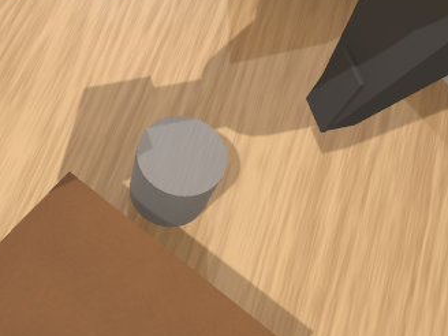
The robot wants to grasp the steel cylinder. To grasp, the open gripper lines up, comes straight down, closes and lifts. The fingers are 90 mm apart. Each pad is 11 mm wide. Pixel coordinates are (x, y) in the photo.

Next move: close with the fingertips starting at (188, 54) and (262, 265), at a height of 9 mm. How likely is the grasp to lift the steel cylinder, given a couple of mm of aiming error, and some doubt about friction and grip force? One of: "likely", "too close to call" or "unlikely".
unlikely
